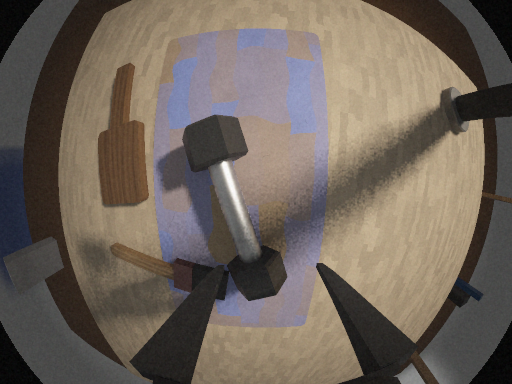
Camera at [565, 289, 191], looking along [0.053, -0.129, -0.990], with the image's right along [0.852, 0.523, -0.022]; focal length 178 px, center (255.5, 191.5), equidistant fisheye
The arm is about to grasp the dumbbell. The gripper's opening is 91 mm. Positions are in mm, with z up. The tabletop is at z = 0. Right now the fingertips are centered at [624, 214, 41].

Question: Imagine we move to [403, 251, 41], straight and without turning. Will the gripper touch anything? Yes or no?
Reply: Yes
